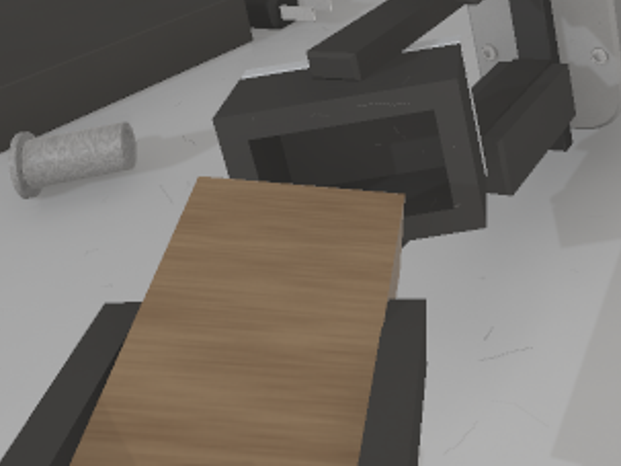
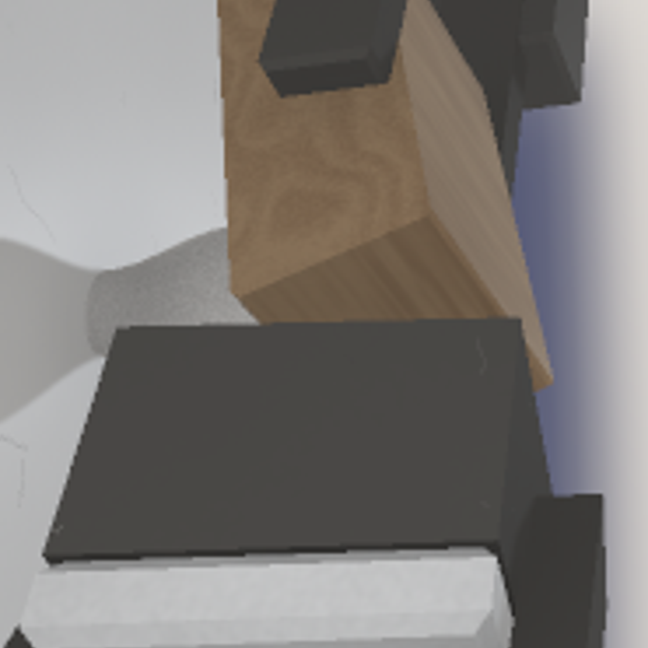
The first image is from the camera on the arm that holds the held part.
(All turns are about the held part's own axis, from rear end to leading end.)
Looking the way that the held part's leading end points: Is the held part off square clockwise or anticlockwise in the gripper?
Clockwise

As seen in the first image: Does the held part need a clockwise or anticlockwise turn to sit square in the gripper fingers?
Anticlockwise

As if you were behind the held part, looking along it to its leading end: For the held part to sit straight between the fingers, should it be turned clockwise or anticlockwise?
Anticlockwise

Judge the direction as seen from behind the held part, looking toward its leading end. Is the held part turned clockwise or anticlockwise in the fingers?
Clockwise
